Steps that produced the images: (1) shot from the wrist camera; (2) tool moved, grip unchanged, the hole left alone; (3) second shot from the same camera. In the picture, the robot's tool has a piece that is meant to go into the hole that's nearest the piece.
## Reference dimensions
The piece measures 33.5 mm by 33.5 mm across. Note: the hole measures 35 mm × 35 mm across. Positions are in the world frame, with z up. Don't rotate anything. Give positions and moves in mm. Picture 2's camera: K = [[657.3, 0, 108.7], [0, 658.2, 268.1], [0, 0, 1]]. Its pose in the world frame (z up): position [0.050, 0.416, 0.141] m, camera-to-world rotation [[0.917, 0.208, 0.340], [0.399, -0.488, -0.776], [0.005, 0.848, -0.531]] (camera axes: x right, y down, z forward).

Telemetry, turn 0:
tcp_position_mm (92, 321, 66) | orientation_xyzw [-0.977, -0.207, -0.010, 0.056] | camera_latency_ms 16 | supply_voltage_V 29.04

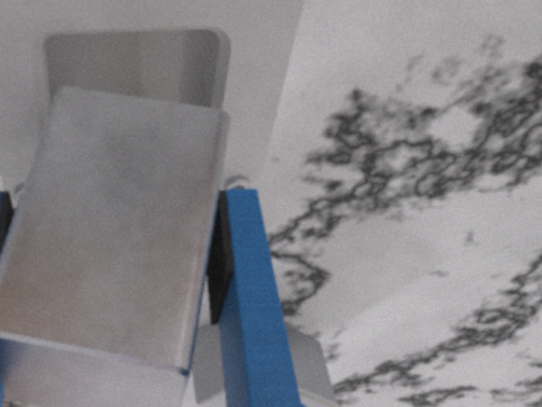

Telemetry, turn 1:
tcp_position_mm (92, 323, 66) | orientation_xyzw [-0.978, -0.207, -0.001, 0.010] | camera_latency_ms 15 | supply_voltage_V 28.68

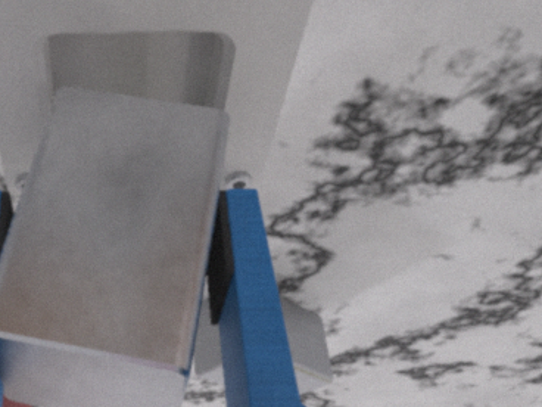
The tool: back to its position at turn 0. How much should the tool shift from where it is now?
(0, -2, 0)

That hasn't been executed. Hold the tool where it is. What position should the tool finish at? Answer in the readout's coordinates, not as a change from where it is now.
(92, 323, 66)

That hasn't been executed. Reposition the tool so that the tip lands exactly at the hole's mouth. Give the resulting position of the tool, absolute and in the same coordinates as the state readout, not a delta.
(89, 325, 56)
